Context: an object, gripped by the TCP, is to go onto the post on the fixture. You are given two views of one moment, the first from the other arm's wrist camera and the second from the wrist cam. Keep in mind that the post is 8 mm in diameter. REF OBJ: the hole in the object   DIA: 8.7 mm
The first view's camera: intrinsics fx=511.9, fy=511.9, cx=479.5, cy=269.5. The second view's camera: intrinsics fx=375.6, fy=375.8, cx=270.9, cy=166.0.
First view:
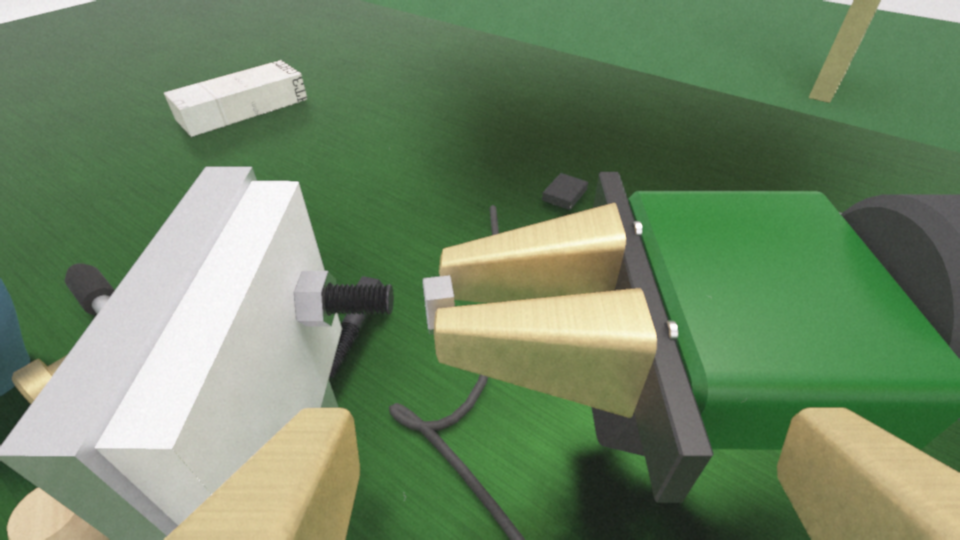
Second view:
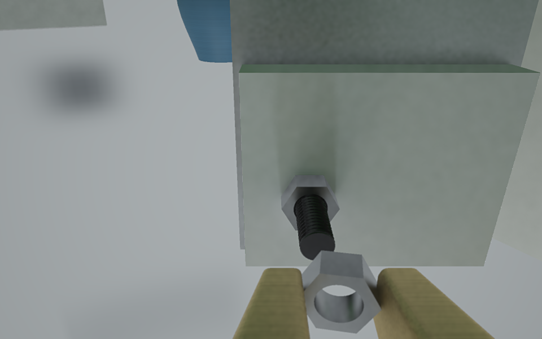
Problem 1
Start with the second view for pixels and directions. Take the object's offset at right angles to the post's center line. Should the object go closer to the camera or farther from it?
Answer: Closer
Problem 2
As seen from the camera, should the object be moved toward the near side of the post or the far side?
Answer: near
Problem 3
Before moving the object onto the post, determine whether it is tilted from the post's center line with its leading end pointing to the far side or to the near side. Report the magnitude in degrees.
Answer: Far side, 2°
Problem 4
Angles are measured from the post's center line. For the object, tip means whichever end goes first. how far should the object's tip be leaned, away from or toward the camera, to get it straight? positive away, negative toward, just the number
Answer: -2°
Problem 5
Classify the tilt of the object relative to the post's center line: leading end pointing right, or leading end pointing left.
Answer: Right
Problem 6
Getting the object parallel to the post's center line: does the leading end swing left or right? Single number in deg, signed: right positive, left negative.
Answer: -10
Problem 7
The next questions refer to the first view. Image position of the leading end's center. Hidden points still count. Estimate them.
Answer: (425, 307)
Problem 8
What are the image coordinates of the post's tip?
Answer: (391, 299)
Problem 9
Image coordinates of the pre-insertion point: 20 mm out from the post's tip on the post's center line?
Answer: (469, 299)
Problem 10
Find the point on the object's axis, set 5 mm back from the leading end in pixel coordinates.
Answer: (445, 304)
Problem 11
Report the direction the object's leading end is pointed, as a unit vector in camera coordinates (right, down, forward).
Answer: [-0.99, 0.11, -0.12]
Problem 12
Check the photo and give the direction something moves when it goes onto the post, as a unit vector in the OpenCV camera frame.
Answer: [-1.00, 0.00, 0.01]
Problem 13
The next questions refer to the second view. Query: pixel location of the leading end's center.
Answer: (338, 278)
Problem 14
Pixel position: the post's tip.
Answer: (317, 247)
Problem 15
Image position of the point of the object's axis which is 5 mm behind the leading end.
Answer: (338, 297)
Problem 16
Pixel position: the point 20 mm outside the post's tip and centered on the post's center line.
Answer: (331, 320)
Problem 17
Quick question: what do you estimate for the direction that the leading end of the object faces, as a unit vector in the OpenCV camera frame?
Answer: [0.17, -0.41, 0.90]
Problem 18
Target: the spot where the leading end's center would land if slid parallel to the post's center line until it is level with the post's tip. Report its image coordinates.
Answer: (332, 249)
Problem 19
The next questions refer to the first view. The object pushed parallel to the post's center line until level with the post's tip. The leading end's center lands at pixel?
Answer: (389, 307)
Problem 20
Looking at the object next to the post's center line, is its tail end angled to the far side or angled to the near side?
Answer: Far side
